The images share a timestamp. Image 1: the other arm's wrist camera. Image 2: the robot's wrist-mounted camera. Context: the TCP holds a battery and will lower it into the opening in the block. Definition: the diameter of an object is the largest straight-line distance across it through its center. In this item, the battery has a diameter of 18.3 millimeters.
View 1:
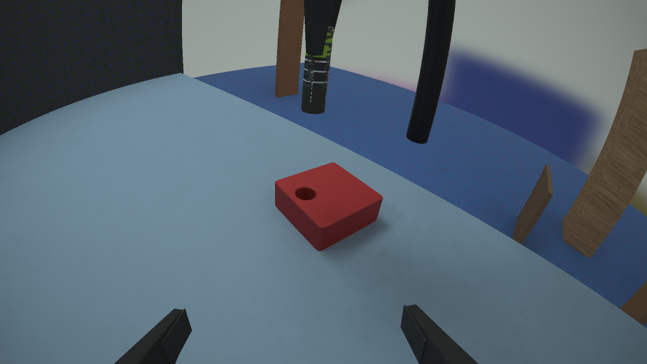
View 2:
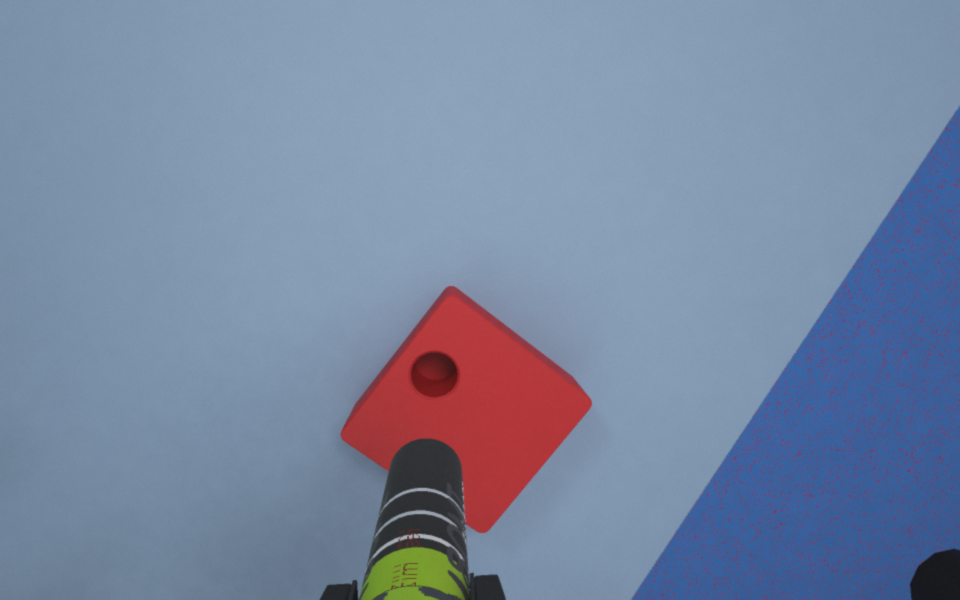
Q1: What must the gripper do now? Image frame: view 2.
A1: It's lined up and straight, so push it straight in.
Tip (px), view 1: (312, 110)
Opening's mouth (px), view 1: (305, 192)
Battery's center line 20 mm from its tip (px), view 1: (315, 85)
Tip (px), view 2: (425, 471)
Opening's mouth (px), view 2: (434, 375)
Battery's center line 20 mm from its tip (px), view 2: (422, 518)
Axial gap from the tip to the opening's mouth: 79.4 mm
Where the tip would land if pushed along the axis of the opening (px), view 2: (434, 375)
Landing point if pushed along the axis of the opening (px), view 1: (305, 192)
